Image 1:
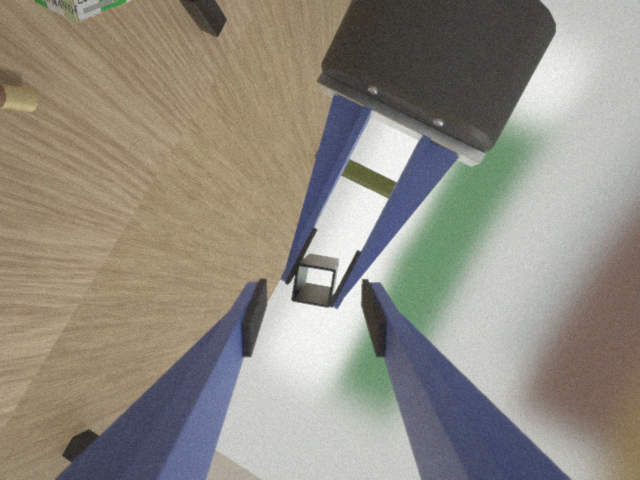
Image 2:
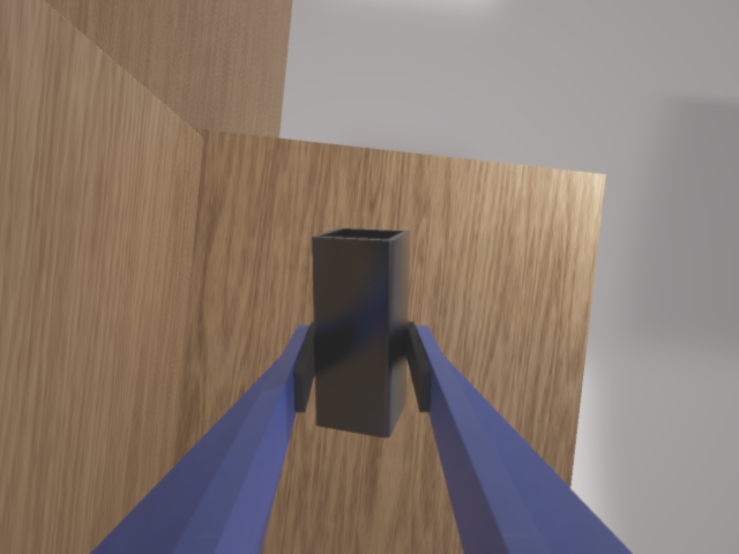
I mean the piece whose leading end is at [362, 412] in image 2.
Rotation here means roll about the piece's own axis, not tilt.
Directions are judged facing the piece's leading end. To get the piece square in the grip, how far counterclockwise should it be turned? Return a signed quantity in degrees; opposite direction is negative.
-18

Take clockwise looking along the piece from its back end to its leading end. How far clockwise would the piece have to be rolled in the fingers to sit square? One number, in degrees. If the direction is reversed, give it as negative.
-18

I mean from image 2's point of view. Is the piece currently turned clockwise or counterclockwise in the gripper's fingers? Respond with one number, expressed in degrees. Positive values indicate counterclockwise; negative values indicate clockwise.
-18

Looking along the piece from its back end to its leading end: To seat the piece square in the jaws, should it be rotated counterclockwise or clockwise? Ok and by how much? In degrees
counterclockwise, 18°

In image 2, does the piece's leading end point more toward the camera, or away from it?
away
